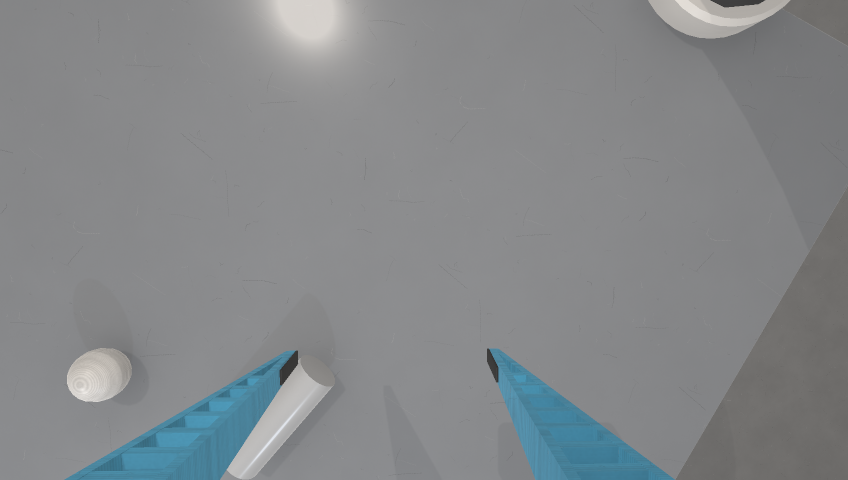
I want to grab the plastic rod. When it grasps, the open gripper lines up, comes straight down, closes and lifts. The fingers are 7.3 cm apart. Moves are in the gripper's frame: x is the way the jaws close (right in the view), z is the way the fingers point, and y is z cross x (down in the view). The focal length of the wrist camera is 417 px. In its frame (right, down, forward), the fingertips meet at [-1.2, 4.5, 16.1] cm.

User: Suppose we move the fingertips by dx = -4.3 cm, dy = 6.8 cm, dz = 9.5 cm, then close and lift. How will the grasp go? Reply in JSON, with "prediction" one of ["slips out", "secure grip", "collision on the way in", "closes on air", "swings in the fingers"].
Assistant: {"prediction": "collision on the way in"}

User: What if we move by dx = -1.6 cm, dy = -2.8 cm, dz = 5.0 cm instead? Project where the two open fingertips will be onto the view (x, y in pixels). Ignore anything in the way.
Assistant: [292, 266] and [438, 265]

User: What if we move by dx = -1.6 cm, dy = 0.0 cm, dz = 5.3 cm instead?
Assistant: [295, 319] and [438, 318]
